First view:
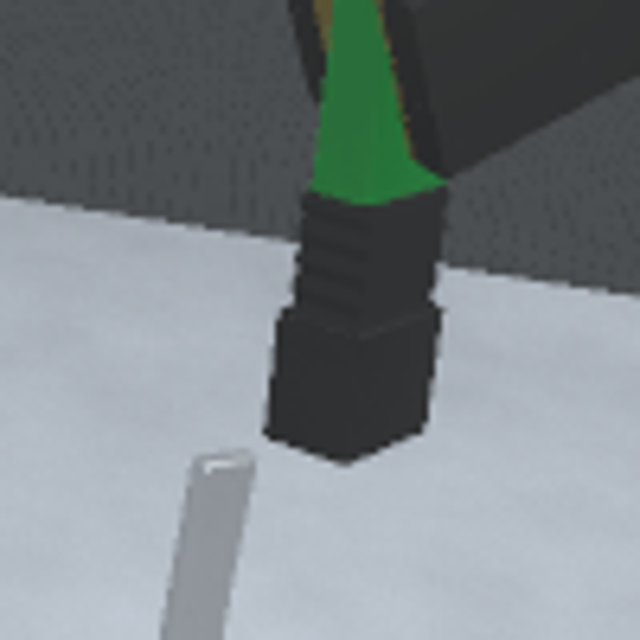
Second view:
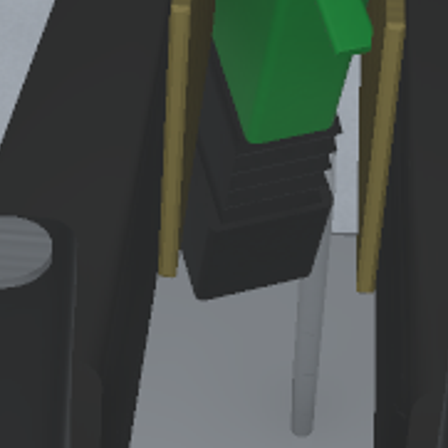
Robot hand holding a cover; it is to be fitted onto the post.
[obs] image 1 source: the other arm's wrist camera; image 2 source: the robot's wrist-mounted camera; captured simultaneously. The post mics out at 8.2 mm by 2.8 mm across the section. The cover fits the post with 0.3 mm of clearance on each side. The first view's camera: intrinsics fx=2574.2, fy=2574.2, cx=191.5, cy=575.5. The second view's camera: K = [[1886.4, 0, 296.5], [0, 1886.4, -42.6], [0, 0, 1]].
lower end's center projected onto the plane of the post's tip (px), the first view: x=335, y=480
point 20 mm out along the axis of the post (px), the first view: x=257, y=288

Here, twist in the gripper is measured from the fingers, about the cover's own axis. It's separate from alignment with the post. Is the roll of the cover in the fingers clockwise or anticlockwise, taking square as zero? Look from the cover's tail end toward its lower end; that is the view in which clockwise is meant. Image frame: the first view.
anticlockwise

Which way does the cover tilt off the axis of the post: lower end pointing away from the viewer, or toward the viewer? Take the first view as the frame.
toward

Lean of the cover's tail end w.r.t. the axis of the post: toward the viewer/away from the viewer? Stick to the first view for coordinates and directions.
away
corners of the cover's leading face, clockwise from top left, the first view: x=259, y=437, x=345, y=403, x=428, y=432, x=345, y=468
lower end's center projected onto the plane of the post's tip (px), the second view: x=230, y=237
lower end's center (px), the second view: x=230, y=210

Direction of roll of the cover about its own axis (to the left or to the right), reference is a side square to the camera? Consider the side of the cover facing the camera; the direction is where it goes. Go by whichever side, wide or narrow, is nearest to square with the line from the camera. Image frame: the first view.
left

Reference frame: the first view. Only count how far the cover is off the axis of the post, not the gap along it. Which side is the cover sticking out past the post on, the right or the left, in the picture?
right

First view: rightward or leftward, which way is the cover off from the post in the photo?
rightward
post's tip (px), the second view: x=322, y=157
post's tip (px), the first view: x=225, y=456
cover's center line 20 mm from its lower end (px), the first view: x=368, y=257
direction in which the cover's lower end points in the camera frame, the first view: [-0.10, 0.91, 0.41]

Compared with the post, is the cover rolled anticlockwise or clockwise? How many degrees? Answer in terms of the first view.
19° anticlockwise

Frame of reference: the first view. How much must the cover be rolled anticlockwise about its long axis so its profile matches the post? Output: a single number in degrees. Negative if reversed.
-19
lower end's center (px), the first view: x=345, y=434
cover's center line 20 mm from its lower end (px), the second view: x=253, y=101
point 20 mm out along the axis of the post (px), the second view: x=330, y=50

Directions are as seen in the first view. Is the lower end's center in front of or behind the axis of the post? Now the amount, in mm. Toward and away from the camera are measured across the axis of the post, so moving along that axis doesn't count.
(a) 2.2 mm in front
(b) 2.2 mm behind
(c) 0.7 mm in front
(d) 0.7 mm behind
c

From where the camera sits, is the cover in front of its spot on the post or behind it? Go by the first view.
in front
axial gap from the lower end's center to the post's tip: 5.6 mm

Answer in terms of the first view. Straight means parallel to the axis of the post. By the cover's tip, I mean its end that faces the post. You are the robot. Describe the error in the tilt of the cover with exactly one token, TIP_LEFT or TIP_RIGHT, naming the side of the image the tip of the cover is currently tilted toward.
TIP_RIGHT

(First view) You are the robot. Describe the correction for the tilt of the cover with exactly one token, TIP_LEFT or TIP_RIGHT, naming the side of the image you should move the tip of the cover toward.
TIP_LEFT
